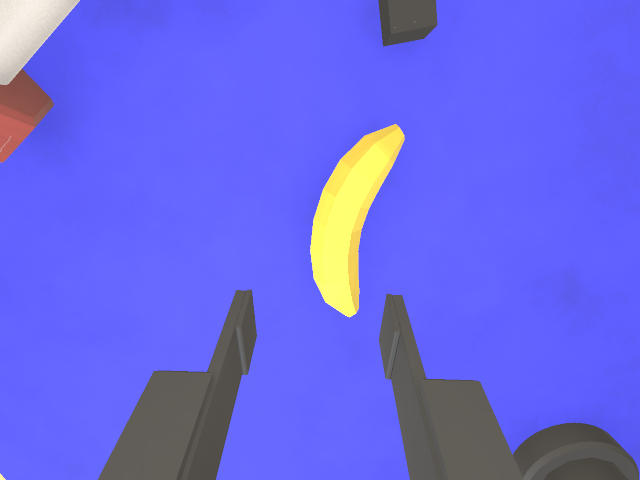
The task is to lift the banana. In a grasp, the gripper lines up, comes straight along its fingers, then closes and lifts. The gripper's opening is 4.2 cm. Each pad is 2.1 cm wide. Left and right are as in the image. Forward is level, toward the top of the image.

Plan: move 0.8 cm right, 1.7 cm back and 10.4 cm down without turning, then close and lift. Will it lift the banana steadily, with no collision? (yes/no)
yes

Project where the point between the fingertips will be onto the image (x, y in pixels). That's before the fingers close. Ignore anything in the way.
(333, 257)

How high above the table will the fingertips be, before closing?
0.9 cm

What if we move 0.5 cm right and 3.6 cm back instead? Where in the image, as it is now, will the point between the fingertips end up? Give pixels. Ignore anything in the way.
(333, 403)

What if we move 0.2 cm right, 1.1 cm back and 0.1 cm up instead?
(323, 345)

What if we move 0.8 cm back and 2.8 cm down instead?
(319, 299)

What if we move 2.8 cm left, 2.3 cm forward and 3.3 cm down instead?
(250, 222)
